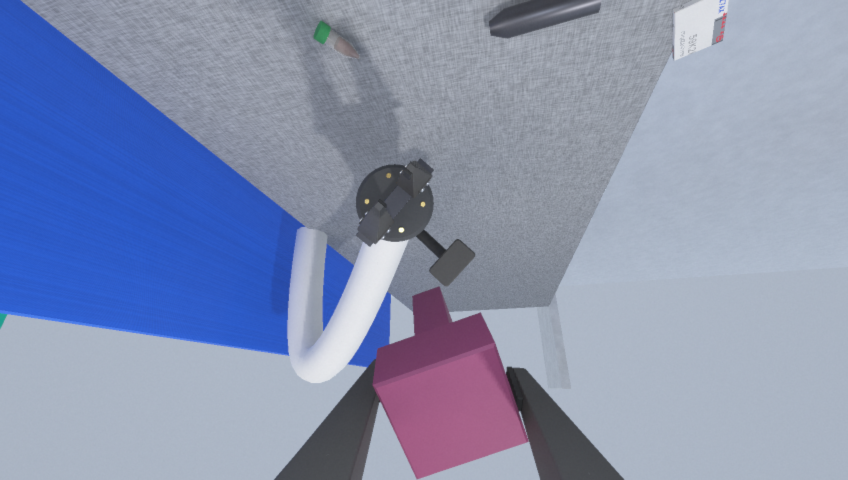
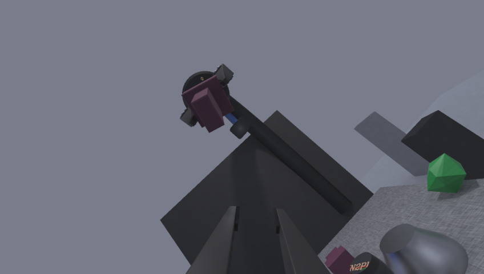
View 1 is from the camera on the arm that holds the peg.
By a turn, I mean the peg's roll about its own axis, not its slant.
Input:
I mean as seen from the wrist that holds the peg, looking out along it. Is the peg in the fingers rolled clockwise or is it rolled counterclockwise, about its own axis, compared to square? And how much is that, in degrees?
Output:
counterclockwise, 22 deg
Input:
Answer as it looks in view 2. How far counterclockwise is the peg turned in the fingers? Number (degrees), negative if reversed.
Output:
-22
